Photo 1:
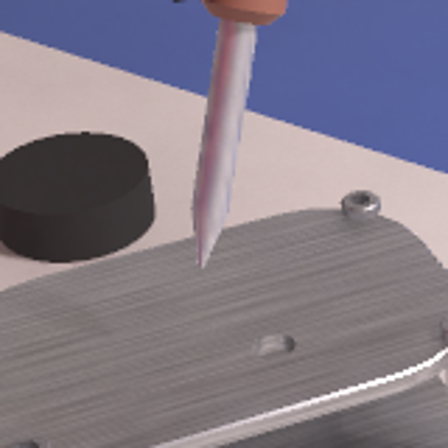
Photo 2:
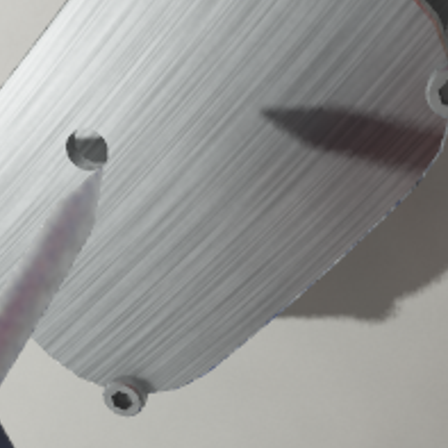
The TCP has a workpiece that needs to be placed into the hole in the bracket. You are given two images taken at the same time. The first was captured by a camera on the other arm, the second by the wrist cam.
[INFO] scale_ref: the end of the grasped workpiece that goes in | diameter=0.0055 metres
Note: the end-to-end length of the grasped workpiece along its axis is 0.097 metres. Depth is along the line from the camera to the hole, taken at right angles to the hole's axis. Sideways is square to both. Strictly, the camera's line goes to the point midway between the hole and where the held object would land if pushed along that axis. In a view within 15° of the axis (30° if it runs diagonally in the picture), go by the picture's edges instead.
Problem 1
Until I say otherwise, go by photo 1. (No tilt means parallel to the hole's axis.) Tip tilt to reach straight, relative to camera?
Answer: 18° away from the camera.
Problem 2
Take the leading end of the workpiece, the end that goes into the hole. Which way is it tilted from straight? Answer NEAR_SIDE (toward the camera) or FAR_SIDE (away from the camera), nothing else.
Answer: NEAR_SIDE
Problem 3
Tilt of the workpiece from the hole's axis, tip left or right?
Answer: left
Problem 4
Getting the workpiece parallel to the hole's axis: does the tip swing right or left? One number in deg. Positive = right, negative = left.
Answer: 16
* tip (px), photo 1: [201, 266]
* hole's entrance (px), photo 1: [274, 346]
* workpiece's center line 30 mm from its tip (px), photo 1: [233, 61]
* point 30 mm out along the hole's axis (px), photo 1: [254, 172]
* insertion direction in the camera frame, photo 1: [0.04, 0.77, 0.64]
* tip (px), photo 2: [100, 170]
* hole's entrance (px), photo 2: [87, 149]
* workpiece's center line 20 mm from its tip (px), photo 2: [25, 296]
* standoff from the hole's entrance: 14.8 mm
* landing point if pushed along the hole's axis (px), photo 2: [143, 127]
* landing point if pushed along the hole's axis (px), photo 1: [213, 348]
